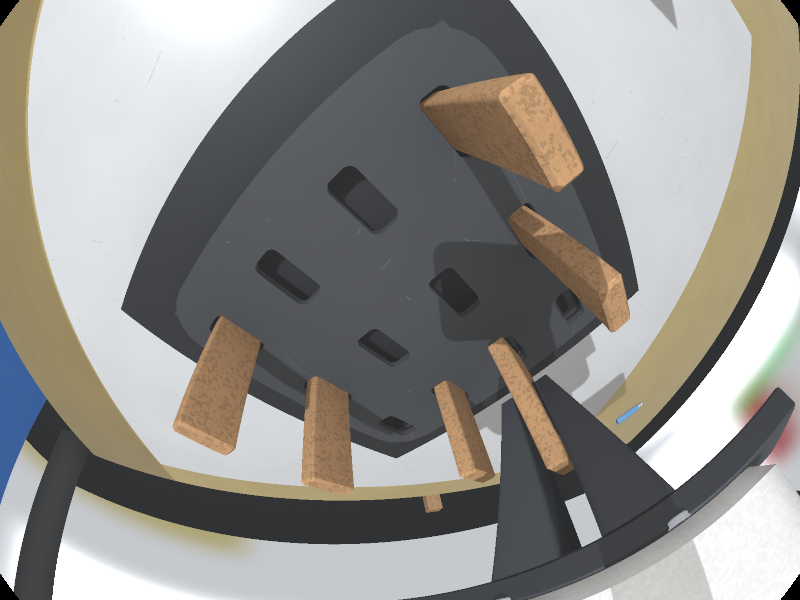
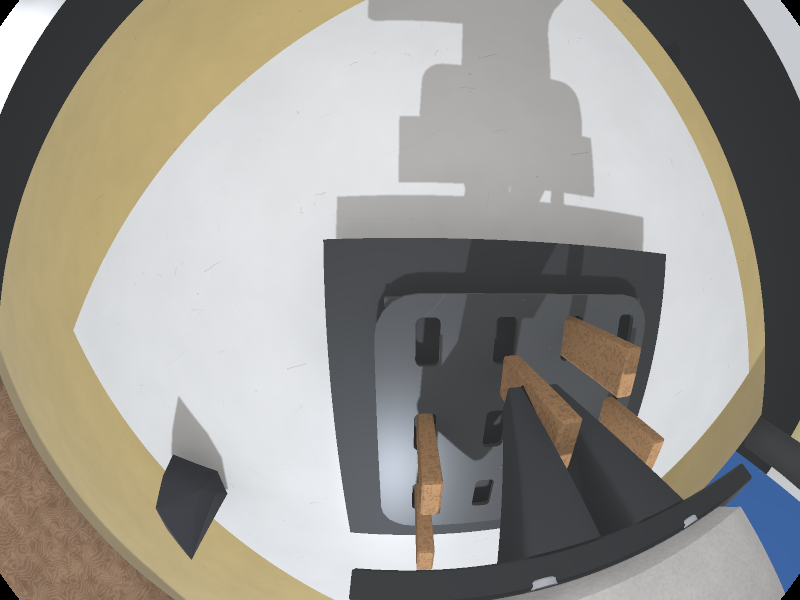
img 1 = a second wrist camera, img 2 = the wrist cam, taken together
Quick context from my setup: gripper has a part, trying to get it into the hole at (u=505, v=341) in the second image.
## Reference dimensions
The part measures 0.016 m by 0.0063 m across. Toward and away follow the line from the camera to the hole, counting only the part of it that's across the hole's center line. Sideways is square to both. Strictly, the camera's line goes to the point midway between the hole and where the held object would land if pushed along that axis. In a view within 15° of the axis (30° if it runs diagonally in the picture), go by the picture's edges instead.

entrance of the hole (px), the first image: [510, 352]
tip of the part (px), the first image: [503, 351]
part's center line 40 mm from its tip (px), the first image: [556, 450]
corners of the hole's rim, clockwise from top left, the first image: [490, 348], [510, 333], [528, 356], [511, 369]
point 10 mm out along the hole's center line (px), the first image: [521, 371]
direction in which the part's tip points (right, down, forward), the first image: [-0.15, -0.56, 0.81]
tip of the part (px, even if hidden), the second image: [509, 375]
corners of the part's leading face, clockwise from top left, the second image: [505, 357], [517, 356], [512, 392], [501, 393]
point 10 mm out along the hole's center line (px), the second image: [514, 349]
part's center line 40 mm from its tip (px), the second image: [556, 435]
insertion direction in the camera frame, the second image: [0.02, -0.17, 0.99]
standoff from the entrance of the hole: 0.0063 m
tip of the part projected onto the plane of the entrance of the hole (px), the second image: [504, 368]
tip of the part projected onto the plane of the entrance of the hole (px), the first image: [497, 339]
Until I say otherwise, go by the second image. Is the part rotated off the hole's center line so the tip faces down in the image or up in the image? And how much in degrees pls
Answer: down, 0.3°
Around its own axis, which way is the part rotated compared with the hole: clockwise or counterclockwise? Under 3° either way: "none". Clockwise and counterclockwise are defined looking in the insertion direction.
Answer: none
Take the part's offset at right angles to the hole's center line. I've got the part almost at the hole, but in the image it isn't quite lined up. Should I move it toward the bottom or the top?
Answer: top
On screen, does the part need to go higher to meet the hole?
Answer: Yes
